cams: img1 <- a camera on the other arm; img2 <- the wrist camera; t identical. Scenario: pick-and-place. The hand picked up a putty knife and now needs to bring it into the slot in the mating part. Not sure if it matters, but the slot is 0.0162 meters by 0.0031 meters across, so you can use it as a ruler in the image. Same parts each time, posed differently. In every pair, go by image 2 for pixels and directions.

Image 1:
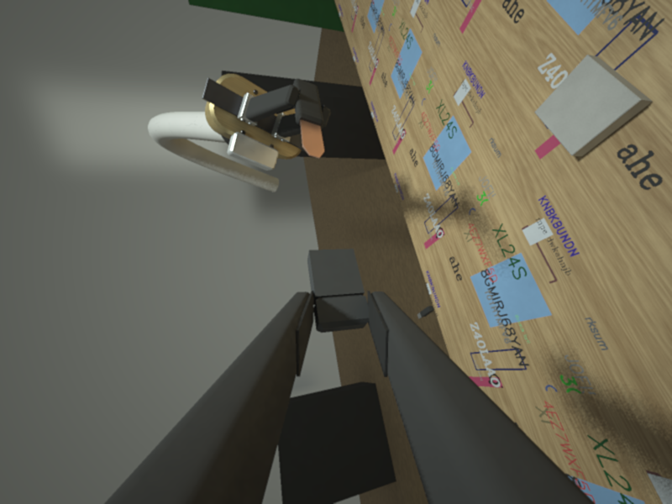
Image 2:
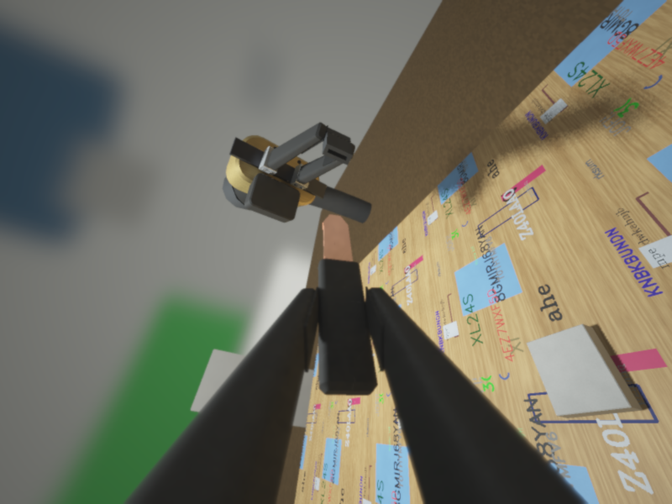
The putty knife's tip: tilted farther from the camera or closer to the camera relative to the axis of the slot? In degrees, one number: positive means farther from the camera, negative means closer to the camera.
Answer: -1

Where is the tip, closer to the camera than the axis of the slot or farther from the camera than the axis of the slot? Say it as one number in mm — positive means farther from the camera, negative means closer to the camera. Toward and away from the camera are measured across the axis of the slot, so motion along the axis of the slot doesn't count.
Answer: 6.1

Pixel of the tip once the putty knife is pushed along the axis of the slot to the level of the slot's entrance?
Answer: (334, 162)

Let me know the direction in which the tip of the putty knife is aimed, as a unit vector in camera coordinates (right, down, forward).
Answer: [-0.05, -0.71, 0.70]

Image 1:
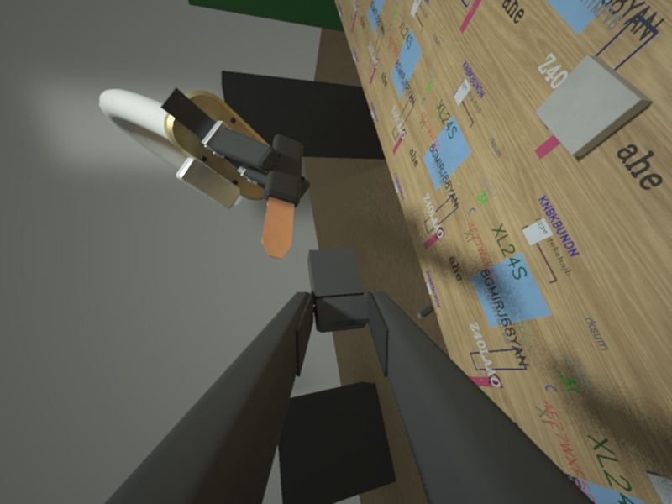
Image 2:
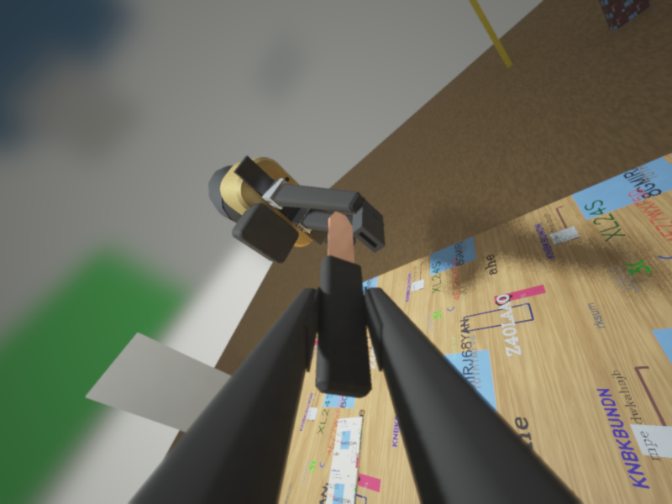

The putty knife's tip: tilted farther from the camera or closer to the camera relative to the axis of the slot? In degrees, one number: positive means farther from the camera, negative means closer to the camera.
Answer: -5

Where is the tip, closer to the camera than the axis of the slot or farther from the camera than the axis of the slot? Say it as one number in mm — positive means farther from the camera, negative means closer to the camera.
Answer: -19.3

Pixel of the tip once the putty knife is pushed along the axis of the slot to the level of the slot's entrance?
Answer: (340, 213)

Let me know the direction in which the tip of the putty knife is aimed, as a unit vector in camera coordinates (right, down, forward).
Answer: [0.00, -0.73, 0.68]
